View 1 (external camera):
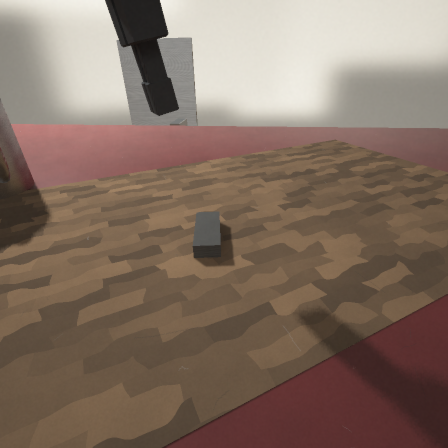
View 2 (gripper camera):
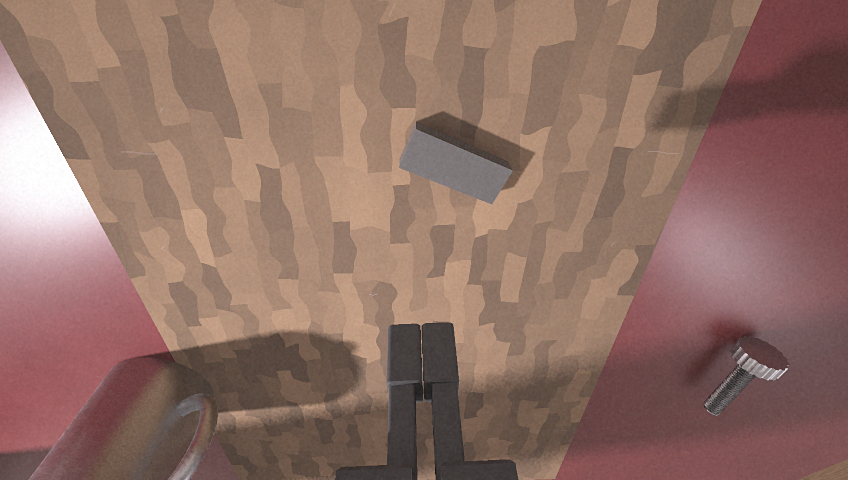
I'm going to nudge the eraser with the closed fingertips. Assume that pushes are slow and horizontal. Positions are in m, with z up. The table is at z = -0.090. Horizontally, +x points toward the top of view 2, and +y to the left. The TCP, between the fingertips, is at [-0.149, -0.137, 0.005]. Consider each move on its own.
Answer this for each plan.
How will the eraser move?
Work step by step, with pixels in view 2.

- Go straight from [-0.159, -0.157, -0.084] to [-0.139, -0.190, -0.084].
Center of mass: [455, 164]
Path: [454, 214] to [524, 177]
Looking along the push, its line passes 0.024 m right of the center of mass.
Pushing on the right turns it counterclockwise.
Answer: It slides, and turns counterclockwise by about 35° (seen from above).

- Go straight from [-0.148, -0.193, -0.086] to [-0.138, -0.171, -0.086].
Center of mass: [455, 164]
Path: [527, 194] to [485, 176]
The line of the push goes through the center of mass.
That leaves almost no lever to turn it.
Answer: It slides along with almost no turn.

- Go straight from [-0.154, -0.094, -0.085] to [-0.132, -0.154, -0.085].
Center of mass: [455, 164]
Path: [331, 208] to [452, 165]
The line of the push goes through the center of mass.
The fingertip meets that side 46° from head-on, so it slides along it, and the force ends up left of the center of mass.
That turns it clockwise.
Answer: It slides, and turns clockwise by about 20° (seen from above).

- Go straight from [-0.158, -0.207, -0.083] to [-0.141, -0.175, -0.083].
Center of mass: [455, 164]
Path: [553, 212] to [494, 184]
The line of the push goes through the center of mass.
That leaves almost no lever to turn it.
Answer: It slides along with almost no turn.

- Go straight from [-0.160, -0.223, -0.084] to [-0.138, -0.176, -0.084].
Center of mass: [455, 164]
Path: [581, 213] to [495, 177]
Looking along the push, its line passes 0.002 m right of the center of mass.
That leaves almost no lever to turn it.
Answer: It slides along with almost no turn.
